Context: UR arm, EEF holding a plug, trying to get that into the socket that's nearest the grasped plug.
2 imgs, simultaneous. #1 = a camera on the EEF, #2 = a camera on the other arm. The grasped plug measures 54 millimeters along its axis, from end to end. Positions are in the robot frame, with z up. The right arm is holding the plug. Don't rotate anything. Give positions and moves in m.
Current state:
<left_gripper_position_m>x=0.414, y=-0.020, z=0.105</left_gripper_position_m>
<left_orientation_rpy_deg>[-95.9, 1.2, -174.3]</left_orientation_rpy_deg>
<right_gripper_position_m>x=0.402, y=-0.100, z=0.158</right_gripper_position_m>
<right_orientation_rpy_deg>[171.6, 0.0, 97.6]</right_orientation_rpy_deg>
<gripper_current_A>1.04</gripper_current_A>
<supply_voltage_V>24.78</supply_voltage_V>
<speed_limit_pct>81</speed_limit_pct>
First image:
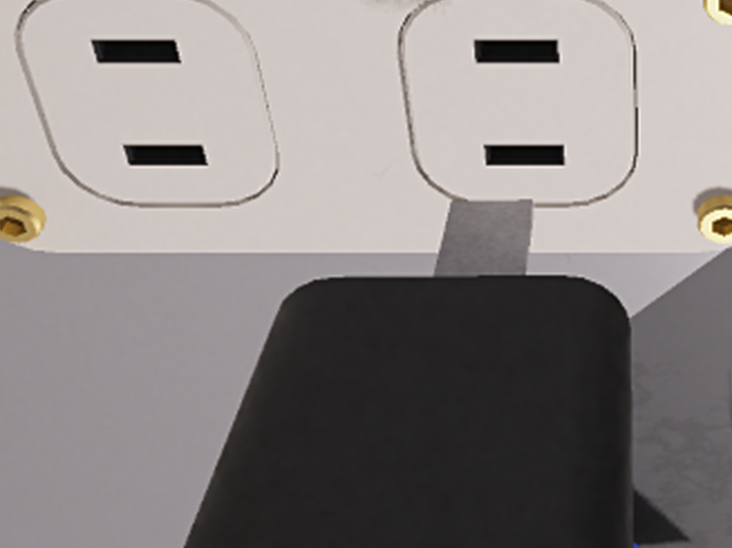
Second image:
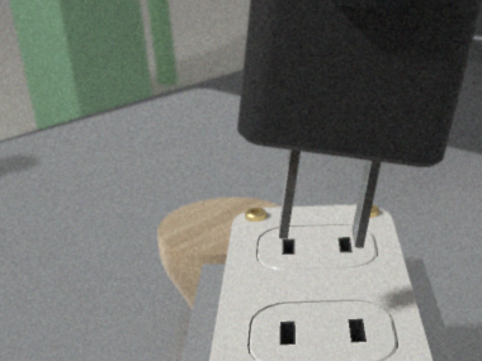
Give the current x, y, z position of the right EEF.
x=0.402, y=-0.100, z=0.158
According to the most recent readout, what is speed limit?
81%
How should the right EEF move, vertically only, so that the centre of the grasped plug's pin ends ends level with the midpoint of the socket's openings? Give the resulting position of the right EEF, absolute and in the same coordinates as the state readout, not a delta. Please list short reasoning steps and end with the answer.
Now at x=0.402, y=-0.100, z=0.158
Move by x=0.000, y=0.000, z=-0.019
x: 0.402 + 0.000 = 0.402
y: -0.100 + 0.000 = -0.100
z: 0.158 - 0.019 = 0.139
Final answer: x=0.402, y=-0.100, z=0.139
